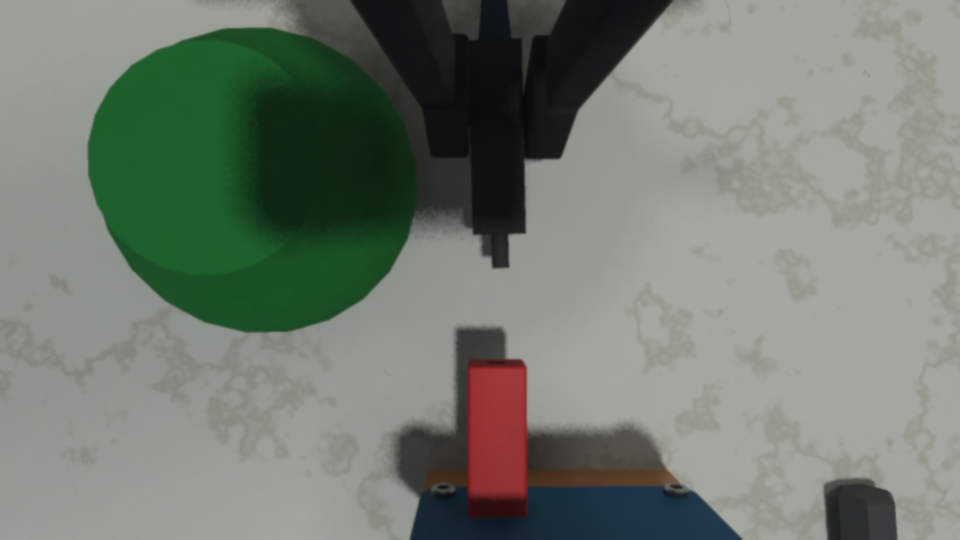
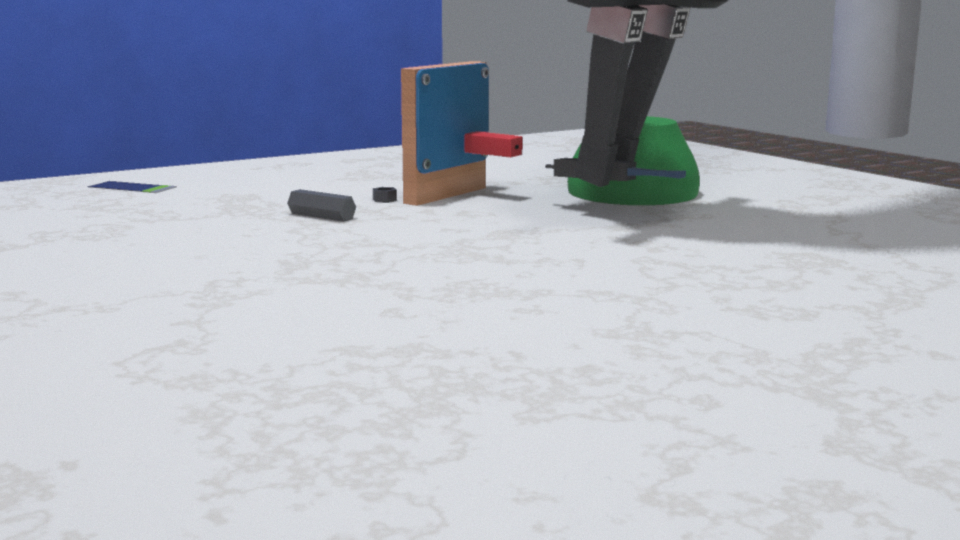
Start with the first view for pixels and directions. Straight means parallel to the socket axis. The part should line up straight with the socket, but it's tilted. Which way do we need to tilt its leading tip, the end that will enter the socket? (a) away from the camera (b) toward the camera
b
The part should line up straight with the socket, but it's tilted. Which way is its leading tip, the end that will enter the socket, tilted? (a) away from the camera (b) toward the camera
a
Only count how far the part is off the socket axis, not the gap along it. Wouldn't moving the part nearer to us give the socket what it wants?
Yes
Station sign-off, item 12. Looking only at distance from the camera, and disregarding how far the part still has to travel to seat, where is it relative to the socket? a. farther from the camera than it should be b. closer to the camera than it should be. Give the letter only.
a
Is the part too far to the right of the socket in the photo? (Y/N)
Y
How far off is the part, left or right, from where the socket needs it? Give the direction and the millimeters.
0.9 mm right
